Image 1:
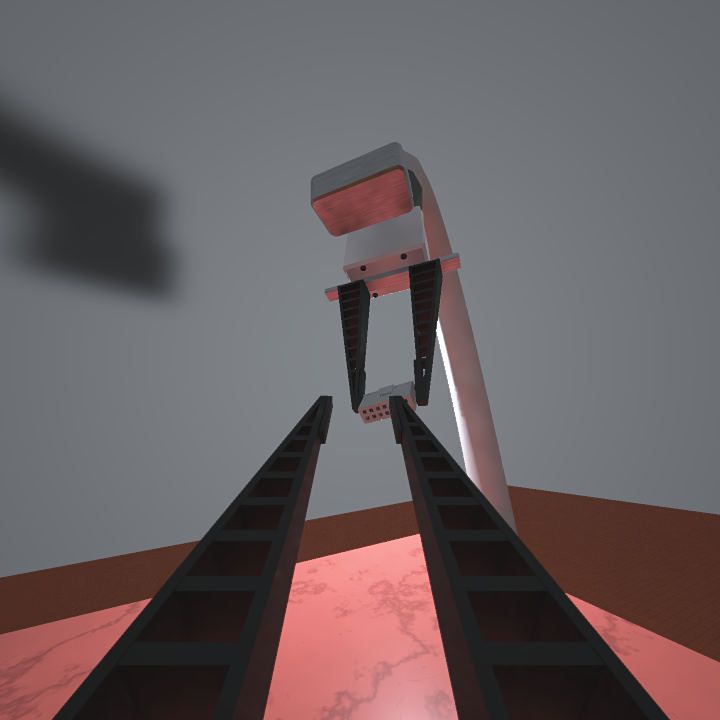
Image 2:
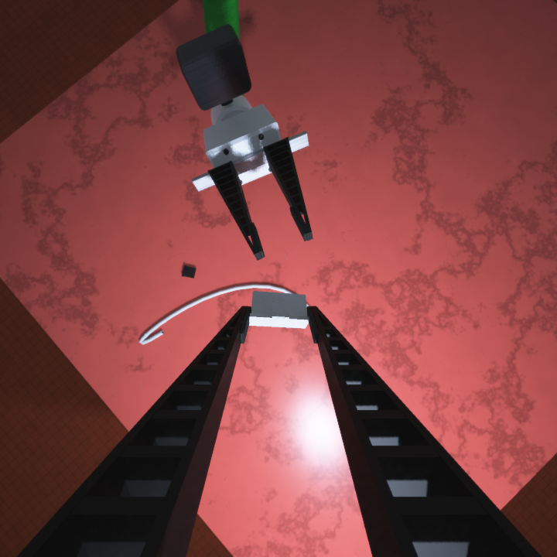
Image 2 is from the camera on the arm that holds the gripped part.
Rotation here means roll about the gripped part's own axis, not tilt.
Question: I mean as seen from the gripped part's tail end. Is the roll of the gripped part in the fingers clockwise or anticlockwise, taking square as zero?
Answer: clockwise

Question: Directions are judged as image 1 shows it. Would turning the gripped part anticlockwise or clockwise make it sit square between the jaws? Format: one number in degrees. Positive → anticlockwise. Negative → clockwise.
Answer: -9

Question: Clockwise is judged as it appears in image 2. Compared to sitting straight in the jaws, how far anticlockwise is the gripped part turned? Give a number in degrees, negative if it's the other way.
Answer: -9
